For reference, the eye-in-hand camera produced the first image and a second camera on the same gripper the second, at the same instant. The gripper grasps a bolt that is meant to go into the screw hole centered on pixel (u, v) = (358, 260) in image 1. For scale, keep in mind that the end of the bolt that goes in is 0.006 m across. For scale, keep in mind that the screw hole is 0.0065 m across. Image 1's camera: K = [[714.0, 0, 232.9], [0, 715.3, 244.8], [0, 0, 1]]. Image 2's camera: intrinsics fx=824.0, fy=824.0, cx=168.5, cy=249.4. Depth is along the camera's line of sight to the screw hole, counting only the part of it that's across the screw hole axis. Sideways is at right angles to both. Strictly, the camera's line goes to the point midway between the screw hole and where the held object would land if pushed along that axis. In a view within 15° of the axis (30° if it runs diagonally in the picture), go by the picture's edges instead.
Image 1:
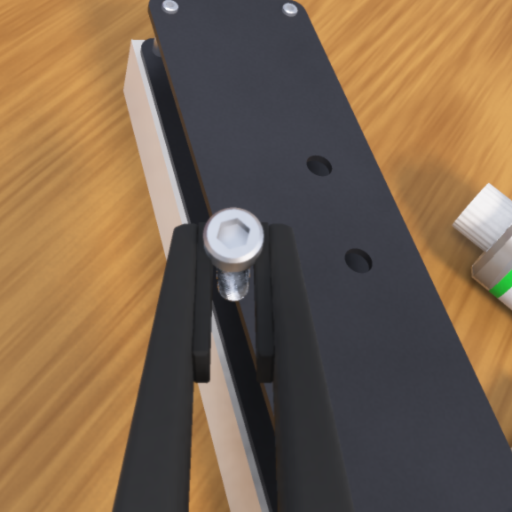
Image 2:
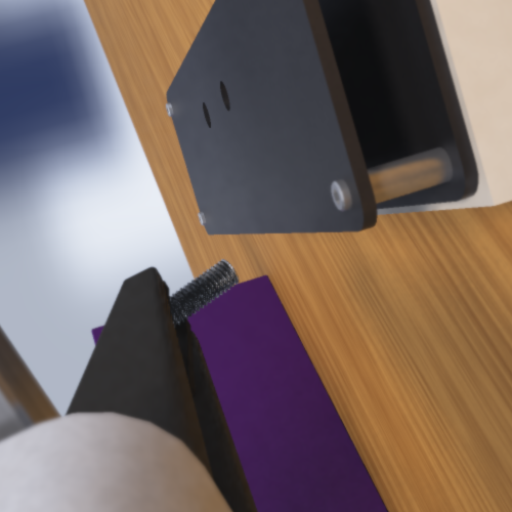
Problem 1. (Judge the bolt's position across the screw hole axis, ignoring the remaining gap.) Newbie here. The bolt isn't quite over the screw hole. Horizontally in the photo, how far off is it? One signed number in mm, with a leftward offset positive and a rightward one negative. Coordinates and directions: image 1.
+19.0 mm

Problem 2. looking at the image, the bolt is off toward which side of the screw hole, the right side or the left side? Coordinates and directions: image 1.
the left side

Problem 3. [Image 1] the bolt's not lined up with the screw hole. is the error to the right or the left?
to the left

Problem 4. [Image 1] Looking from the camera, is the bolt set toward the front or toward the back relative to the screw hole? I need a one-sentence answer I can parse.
It is set toward the front.

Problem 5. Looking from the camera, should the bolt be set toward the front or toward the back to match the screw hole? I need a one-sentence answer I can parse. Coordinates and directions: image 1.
It should be set toward the back.

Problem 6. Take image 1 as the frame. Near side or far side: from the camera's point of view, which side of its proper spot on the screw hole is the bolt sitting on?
Near side

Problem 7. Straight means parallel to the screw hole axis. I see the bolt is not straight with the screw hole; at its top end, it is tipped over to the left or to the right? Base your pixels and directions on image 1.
It is tipped to the left.

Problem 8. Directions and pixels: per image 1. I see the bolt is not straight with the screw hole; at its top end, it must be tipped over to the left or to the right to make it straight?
It must be tipped to the right.

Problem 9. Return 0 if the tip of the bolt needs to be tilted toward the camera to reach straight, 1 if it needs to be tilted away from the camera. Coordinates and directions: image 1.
0
